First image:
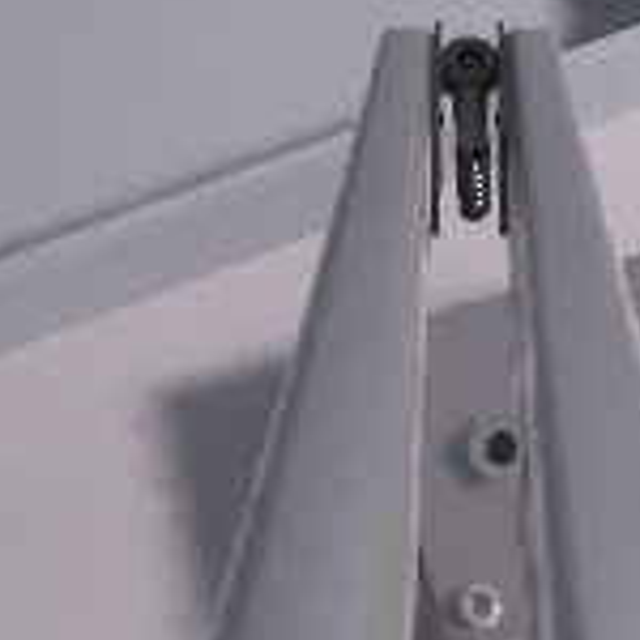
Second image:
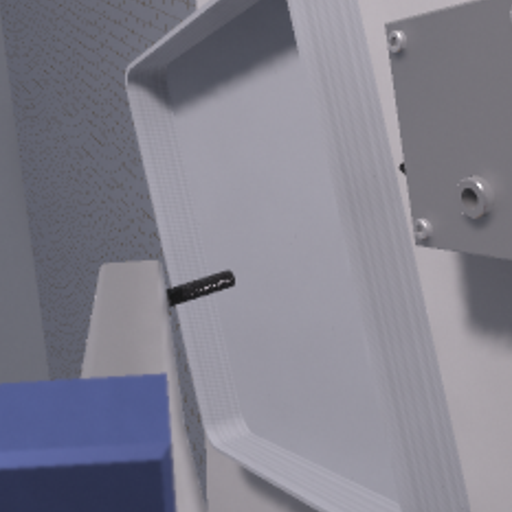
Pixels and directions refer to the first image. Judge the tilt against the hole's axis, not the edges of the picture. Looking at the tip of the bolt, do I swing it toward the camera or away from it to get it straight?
Toward

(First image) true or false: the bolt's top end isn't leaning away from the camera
true

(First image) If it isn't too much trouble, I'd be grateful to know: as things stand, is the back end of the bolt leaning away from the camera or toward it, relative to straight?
Toward

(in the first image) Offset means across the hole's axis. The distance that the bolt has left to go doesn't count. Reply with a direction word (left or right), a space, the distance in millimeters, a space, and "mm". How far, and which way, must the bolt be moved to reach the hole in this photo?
right 4.1 mm

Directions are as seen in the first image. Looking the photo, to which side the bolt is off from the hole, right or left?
Left
